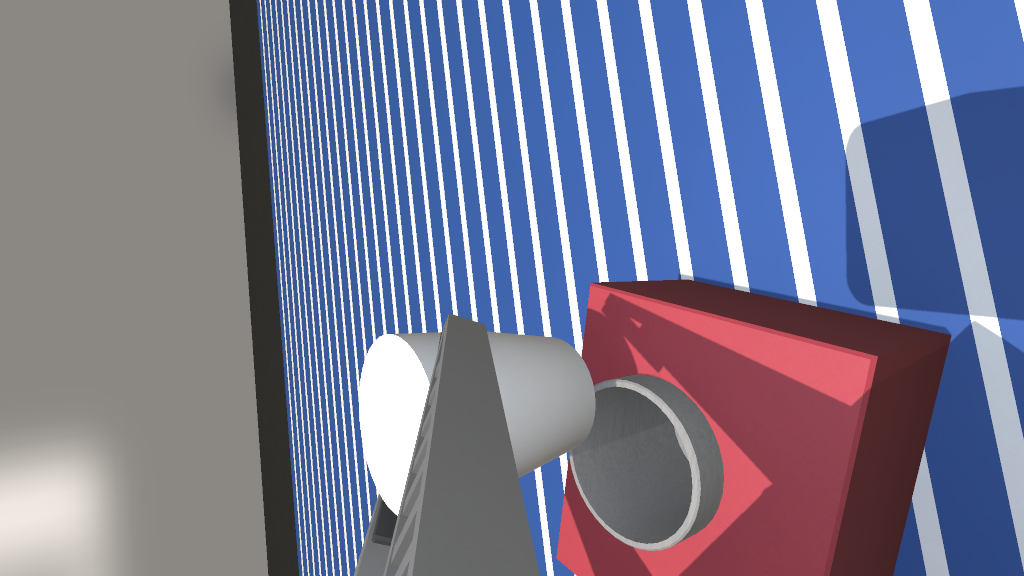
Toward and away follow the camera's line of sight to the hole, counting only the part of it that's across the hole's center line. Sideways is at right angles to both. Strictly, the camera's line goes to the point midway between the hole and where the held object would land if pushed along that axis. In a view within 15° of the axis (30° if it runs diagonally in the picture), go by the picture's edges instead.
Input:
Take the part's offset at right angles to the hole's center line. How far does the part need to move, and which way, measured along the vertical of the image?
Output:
18 mm toward the bottom

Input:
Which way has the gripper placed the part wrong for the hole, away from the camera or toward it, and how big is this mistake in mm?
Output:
Away from the camera, 10 mm.

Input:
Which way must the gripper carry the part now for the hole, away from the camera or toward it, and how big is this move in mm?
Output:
Toward the camera, 10 mm.
